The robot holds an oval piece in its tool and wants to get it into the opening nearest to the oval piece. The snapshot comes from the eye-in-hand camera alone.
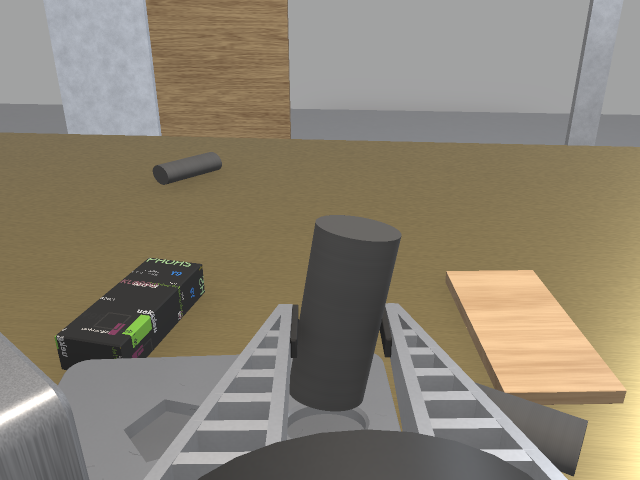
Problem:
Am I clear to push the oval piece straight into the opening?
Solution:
No. Swing the oval piece's upper end 9.1° left, pivoting on its bottom. Turn it 2.5° counterclockwise, as seen from its upper end. Shift the oval piece 3.7 mm to the far side. Then push it straight in.
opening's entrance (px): (325, 422)
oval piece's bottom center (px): (325, 392)
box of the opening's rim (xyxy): [285, 402, 365, 444]
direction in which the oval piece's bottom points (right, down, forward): [-0.16, 0.90, 0.40]
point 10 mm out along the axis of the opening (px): (325, 395)
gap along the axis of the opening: 13.9 mm
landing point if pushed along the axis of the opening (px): (325, 430)
